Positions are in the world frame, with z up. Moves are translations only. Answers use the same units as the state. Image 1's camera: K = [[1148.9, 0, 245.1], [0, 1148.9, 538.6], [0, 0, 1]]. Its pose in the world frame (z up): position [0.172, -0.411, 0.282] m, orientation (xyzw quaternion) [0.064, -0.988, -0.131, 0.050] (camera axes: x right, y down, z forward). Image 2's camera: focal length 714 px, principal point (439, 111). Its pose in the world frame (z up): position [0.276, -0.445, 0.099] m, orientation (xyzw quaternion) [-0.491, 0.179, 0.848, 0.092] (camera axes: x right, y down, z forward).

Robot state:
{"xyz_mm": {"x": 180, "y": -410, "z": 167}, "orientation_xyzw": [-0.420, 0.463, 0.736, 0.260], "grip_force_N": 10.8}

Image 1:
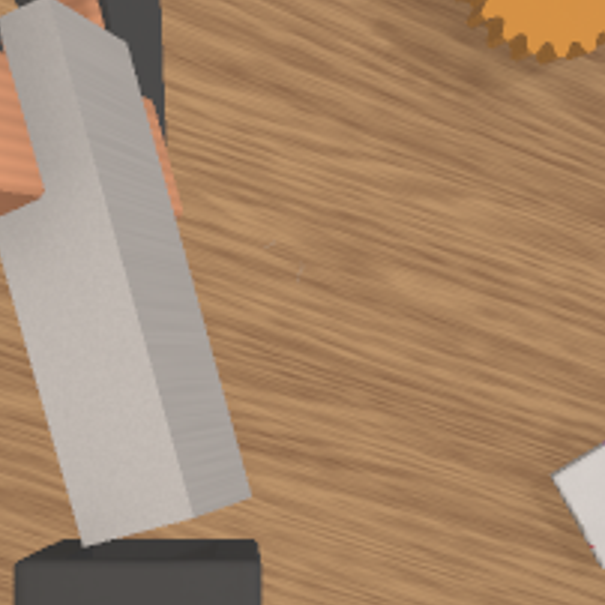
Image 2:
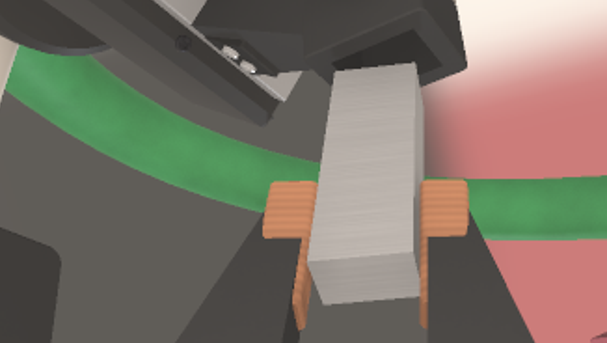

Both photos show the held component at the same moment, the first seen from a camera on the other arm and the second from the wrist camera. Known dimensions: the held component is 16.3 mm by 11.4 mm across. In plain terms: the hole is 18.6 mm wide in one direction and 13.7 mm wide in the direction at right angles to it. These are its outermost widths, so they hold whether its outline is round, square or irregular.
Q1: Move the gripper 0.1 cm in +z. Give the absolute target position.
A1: {"x": 180, "y": -410, "z": 168}
